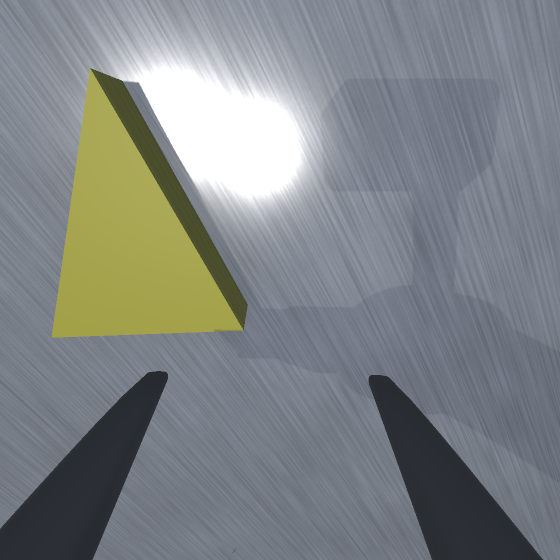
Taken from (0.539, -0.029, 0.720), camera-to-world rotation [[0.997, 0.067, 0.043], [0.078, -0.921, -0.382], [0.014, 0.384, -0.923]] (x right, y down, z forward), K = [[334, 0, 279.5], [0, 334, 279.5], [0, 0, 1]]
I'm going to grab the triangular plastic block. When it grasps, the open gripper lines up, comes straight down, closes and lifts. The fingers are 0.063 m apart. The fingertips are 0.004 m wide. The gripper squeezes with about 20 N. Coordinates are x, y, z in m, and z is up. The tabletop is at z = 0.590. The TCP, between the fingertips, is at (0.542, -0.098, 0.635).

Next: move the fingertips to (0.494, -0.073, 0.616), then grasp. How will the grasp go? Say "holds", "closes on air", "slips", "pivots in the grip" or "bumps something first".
closes on air

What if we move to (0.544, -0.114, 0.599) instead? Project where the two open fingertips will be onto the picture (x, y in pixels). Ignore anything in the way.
(198, 353) and (343, 356)

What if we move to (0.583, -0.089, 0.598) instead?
(293, 306) and (445, 310)

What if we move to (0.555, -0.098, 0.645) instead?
(201, 402) and (420, 405)

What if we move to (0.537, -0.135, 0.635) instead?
(157, 460) and (334, 461)
